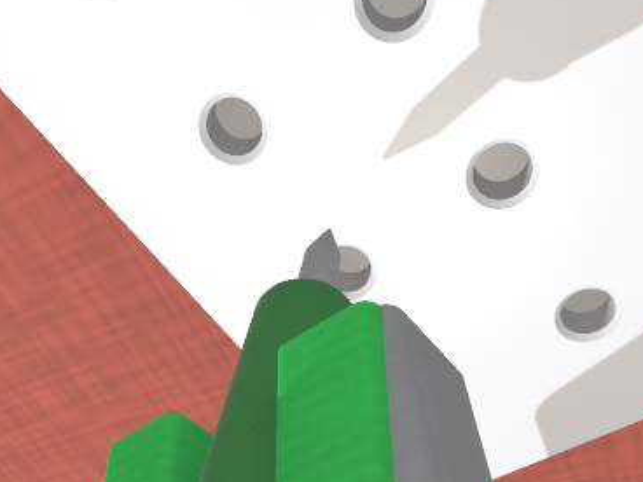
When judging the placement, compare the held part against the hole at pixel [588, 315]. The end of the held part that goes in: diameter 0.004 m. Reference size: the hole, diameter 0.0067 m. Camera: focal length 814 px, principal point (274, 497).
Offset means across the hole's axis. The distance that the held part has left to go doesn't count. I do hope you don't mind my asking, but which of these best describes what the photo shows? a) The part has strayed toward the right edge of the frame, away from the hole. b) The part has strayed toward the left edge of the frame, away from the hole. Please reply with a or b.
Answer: b
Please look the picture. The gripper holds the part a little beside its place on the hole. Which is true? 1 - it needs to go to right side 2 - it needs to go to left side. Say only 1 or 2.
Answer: 1
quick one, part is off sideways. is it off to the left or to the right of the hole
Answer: to the left
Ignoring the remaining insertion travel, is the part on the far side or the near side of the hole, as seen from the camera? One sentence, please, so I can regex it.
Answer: It is on the near side.
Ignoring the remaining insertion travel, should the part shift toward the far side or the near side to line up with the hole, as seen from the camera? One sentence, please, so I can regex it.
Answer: It should shift toward the far side.
